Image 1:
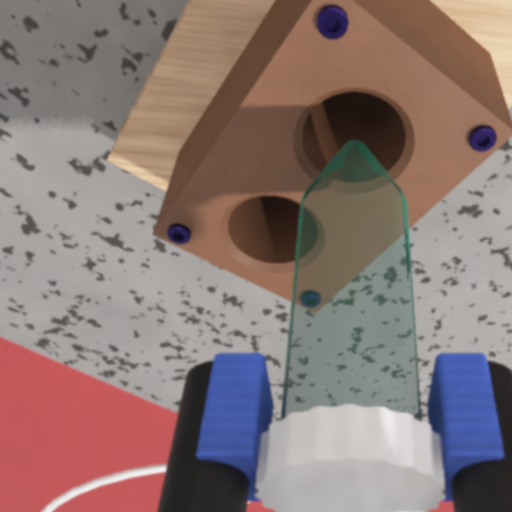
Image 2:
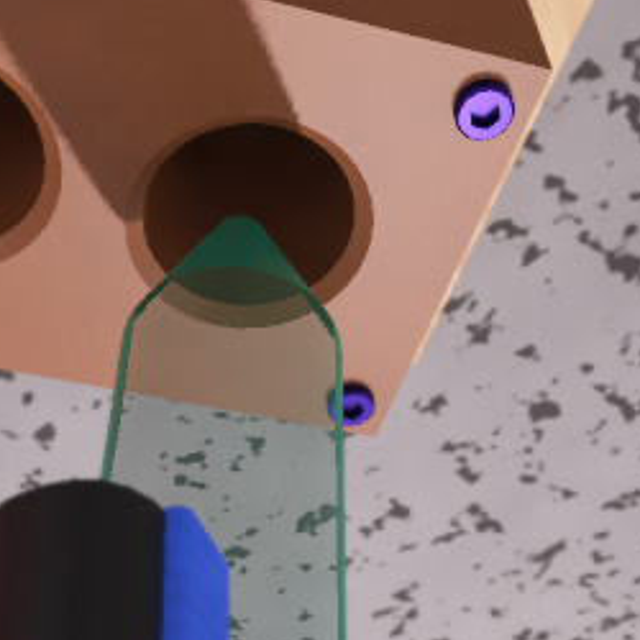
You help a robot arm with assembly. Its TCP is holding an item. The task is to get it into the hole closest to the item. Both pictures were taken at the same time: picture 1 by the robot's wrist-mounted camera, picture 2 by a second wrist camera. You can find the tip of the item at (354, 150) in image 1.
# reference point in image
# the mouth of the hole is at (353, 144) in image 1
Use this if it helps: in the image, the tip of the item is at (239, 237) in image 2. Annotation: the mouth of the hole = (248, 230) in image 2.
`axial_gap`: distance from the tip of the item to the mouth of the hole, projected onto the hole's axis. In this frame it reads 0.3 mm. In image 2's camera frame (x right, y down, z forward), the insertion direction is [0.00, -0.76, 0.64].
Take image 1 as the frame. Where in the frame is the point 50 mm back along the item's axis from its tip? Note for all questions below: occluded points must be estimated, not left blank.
(352, 317)
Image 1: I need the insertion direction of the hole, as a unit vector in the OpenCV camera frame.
[0.00, -0.76, 0.64]
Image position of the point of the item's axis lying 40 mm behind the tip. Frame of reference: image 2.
(221, 488)
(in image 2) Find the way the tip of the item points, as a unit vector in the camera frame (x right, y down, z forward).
[0.06, -0.77, 0.63]
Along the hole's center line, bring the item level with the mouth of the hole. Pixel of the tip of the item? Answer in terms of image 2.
(239, 235)
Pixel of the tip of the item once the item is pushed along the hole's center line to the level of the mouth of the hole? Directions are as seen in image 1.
(354, 149)
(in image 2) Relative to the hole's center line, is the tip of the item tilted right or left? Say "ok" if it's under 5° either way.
ok
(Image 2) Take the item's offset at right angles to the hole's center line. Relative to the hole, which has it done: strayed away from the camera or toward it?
away
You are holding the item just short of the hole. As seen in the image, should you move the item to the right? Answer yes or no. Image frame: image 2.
Yes
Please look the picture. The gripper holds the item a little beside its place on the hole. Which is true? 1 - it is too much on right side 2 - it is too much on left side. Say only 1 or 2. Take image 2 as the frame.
2
